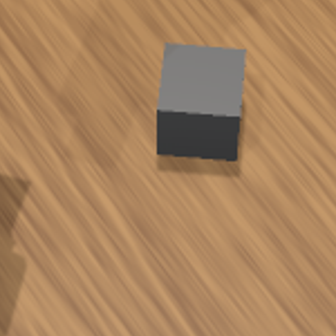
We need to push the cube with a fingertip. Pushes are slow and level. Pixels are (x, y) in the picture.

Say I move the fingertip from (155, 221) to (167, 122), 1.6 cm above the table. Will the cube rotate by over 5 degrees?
Yes.

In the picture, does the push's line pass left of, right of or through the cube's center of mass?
Left of it

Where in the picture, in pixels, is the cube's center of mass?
(201, 102)

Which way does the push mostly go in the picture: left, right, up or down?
up
